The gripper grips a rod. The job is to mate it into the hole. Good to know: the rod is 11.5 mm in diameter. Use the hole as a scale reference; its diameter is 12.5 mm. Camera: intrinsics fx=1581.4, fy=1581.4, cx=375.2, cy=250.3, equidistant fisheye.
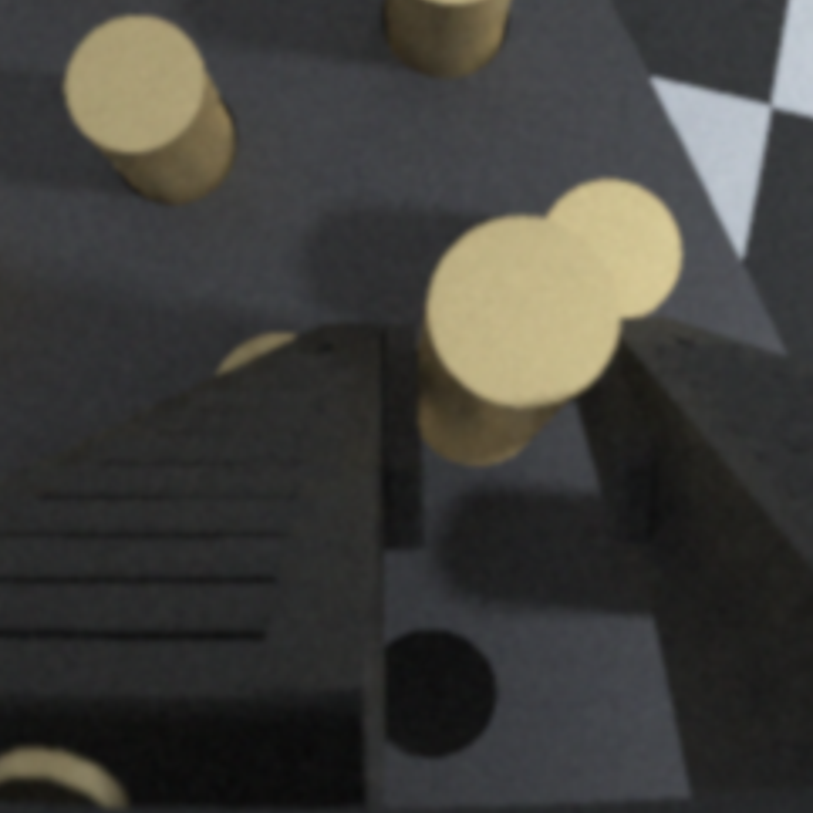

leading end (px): (476, 398)
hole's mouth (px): (430, 693)
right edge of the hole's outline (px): (497, 693)
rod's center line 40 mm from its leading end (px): (524, 311)
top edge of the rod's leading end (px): (475, 331)
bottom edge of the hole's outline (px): (430, 758)
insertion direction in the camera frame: [0.01, 0.14, 0.99]
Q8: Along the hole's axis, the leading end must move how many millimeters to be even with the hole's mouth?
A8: Hard to tell when looking along the axis: about 6 to 22 mm. A side view would help.
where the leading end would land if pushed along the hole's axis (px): (468, 404)
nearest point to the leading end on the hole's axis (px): (434, 718)
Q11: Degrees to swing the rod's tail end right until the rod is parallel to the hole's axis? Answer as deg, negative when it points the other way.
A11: -1.2
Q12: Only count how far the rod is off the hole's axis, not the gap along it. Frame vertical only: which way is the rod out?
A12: Toward the top
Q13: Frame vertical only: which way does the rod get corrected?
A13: Toward the bottom
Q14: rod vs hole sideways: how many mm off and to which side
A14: 3.5 mm, right
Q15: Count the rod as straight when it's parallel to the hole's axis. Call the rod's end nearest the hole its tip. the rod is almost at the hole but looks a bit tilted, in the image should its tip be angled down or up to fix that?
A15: its tip should be angled up.
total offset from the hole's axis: 27.4 mm
